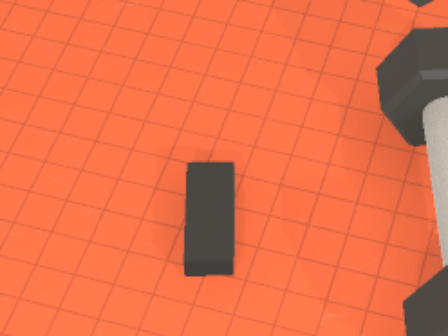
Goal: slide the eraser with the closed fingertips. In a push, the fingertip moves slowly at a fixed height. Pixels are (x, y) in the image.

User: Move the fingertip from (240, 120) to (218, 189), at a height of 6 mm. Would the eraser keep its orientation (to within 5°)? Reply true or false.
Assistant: true
